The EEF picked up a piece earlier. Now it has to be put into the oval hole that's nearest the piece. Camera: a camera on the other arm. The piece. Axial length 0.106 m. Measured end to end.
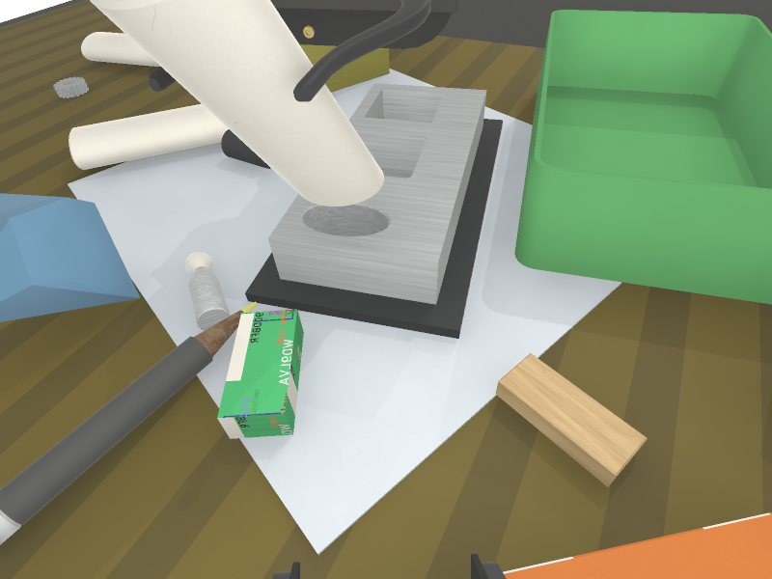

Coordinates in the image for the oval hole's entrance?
(345, 217)
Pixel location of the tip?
(339, 182)
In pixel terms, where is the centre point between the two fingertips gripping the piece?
(224, 89)
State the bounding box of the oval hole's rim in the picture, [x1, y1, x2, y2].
[302, 202, 388, 235]
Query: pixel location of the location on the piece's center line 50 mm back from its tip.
(279, 112)
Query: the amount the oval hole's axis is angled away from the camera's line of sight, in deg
53°
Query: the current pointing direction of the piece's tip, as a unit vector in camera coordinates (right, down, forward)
[0.32, 0.26, 0.91]
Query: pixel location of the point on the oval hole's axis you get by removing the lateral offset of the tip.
(339, 178)
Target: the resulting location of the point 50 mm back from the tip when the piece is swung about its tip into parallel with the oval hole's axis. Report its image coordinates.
(323, 61)
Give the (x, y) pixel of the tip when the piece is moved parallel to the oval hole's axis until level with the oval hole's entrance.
(345, 221)
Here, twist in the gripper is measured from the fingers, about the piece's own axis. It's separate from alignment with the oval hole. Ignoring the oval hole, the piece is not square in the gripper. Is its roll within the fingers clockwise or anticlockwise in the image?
Anticlockwise
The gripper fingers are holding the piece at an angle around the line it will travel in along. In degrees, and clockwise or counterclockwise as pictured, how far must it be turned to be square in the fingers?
2 degrees, clockwise
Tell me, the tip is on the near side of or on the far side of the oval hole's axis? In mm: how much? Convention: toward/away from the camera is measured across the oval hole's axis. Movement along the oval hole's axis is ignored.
Near side, 2.8 mm
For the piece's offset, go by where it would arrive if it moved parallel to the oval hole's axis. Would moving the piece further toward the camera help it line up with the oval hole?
No
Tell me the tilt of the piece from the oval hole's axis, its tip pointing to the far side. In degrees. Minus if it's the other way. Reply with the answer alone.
25
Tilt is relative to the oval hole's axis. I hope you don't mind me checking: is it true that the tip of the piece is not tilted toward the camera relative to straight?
Yes
